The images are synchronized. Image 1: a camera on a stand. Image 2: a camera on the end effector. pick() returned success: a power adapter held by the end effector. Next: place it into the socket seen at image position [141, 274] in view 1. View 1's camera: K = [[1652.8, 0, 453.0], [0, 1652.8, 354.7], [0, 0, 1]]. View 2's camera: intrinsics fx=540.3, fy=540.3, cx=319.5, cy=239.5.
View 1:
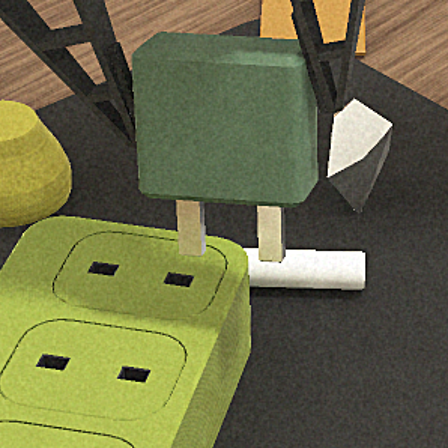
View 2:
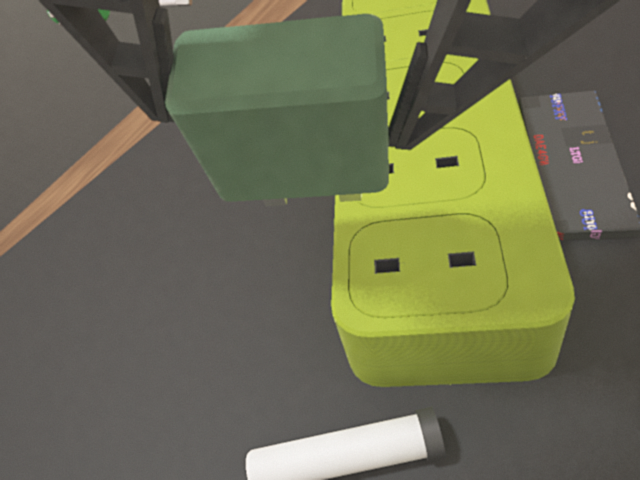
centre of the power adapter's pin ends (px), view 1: (232, 257)
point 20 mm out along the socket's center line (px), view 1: (136, 216)
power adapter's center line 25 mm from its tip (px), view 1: (229, 168)
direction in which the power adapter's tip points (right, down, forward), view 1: [-0.02, 0.91, 0.42]
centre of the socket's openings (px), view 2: (423, 262)
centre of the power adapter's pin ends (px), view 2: (313, 198)
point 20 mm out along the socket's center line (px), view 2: (420, 218)
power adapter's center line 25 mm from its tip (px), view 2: (299, 150)
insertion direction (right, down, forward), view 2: [0.20, 0.63, 0.75]
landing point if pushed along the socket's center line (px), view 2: (326, 240)
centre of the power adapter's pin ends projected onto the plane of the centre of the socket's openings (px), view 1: (234, 315)

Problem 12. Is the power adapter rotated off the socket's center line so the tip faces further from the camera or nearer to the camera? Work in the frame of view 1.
nearer

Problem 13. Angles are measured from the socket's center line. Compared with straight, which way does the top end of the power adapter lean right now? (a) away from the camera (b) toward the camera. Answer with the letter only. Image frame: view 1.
a

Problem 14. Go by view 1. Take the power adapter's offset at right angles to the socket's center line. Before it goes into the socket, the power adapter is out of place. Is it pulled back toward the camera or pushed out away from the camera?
Pulled back

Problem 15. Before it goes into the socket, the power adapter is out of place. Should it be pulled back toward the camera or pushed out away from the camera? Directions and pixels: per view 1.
Pushed out

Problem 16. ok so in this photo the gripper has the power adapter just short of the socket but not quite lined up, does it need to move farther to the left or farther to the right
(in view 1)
farther to the left

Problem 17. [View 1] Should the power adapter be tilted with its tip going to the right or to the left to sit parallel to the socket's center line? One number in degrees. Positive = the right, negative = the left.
0
